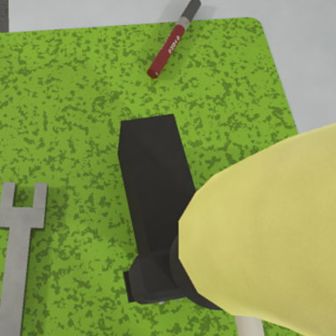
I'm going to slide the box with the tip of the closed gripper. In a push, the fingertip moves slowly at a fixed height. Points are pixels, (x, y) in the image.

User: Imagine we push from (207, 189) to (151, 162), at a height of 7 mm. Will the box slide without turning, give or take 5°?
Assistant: No.

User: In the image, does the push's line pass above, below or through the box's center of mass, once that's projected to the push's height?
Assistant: Above it

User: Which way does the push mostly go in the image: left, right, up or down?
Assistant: left
